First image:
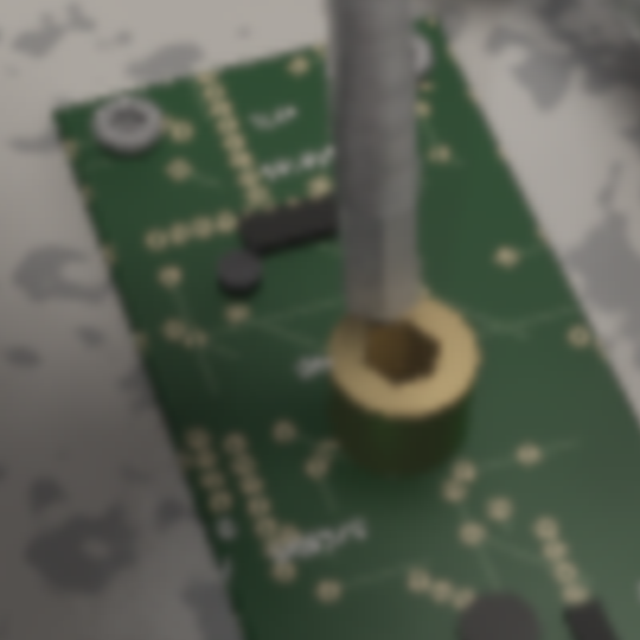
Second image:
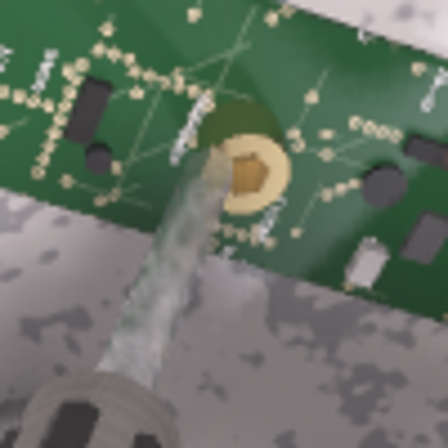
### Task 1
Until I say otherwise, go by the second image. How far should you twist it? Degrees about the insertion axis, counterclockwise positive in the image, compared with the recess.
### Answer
-19

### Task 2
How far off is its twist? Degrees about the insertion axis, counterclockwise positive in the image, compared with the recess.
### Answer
+19

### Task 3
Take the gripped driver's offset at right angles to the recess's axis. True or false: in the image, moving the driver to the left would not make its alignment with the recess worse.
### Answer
False

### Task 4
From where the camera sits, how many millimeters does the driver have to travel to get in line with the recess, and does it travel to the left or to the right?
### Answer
3.9 mm, to the right

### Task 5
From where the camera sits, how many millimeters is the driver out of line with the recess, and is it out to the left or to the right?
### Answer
3.9 mm, to the left

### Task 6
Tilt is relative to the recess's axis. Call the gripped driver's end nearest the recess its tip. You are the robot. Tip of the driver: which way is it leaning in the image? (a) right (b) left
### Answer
a

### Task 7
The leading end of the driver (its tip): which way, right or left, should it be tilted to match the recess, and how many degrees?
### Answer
Left, 12°

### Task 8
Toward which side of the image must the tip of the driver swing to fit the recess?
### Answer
Left

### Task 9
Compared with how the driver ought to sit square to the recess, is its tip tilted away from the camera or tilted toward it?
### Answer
Away from the camera

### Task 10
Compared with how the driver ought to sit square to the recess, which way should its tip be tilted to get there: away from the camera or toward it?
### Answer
Toward it

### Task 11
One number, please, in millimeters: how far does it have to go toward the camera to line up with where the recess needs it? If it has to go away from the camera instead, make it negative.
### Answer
-2.3 mm

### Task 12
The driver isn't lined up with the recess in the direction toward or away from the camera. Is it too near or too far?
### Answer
Too near

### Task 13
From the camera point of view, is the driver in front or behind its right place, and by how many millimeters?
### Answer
In front, 2.3 mm
